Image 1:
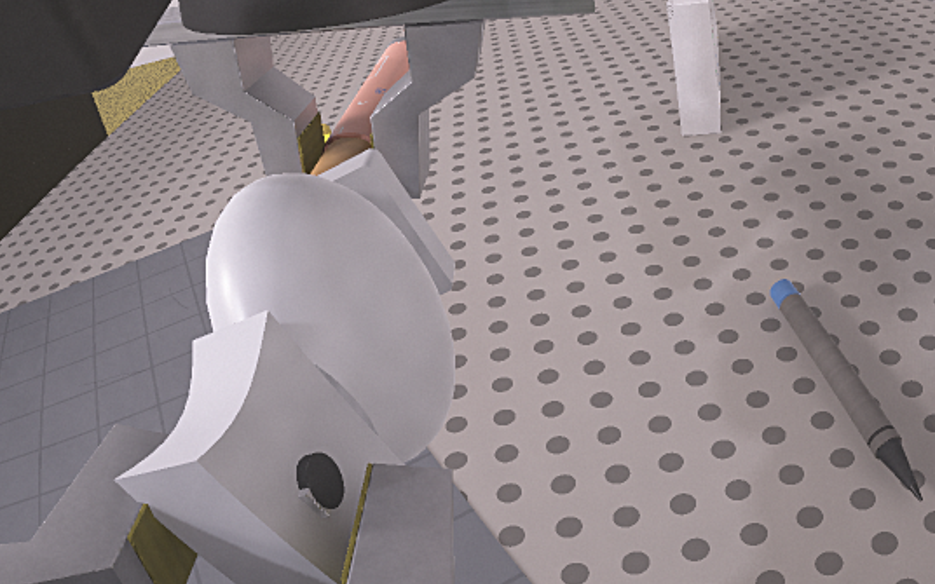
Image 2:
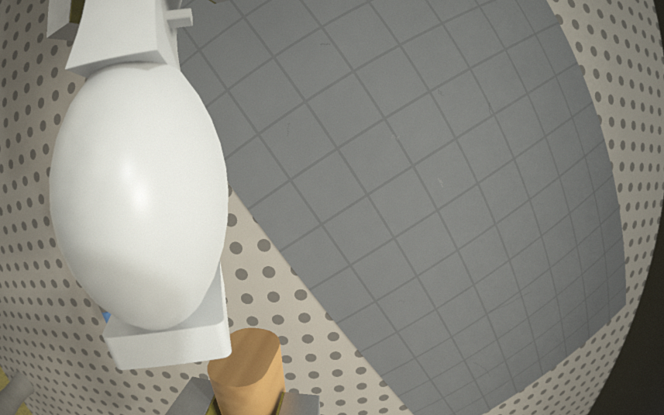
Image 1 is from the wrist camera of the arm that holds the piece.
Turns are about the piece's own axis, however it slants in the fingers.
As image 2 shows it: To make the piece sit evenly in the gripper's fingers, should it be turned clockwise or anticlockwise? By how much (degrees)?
30 degrees clockwise

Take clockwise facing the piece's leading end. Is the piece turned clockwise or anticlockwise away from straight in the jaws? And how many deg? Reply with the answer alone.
30 degrees clockwise
